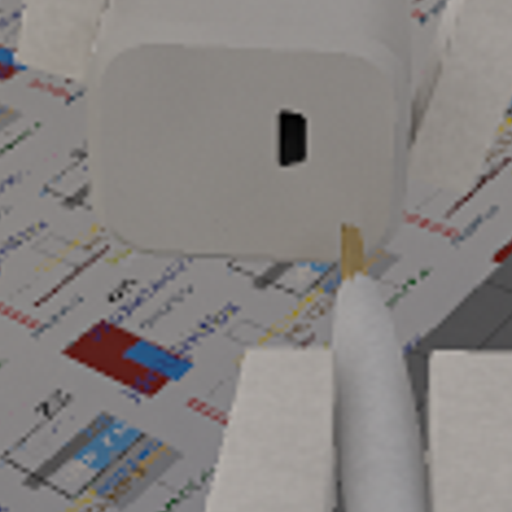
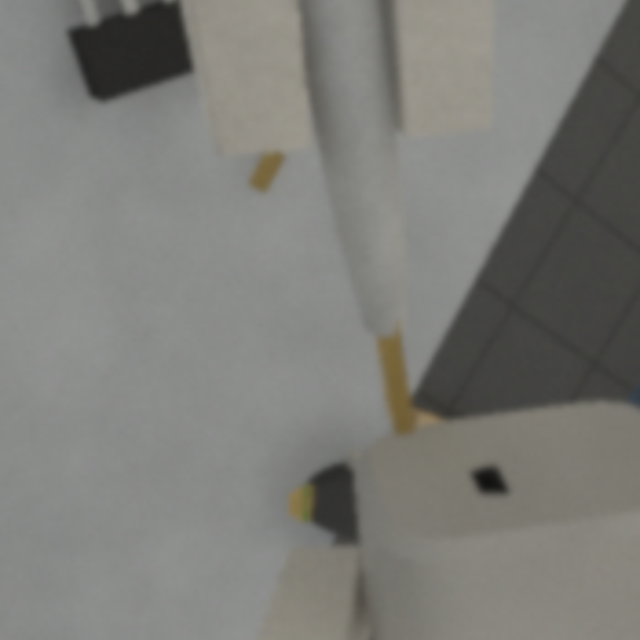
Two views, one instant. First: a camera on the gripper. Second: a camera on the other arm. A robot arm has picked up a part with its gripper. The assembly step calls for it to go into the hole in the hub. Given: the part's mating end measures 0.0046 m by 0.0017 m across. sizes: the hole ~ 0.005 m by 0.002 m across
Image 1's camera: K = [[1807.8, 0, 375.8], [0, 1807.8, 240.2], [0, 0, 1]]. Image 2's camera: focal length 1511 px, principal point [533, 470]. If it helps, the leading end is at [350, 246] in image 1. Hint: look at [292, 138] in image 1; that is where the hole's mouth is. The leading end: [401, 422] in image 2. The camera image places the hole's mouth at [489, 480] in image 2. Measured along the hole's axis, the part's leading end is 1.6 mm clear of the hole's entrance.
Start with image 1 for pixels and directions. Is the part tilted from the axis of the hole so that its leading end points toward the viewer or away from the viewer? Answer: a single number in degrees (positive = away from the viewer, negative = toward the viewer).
7
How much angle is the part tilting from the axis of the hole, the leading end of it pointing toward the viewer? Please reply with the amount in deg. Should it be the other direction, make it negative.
-7
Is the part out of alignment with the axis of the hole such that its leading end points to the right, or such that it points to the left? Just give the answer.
Left
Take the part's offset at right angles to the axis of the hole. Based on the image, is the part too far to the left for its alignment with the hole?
No
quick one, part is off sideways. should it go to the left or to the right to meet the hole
to the left
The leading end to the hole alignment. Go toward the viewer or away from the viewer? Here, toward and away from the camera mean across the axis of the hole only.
Toward
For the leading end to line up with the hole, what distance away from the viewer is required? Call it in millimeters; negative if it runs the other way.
-9.3
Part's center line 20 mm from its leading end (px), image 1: [367, 362]
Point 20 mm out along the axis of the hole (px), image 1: [277, 268]
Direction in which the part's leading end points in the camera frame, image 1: [-0.08, -0.44, 0.89]
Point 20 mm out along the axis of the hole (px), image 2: [478, 240]
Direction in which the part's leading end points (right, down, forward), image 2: [0.08, 0.82, 0.57]
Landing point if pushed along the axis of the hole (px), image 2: [402, 440]
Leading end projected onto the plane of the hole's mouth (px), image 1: [351, 236]
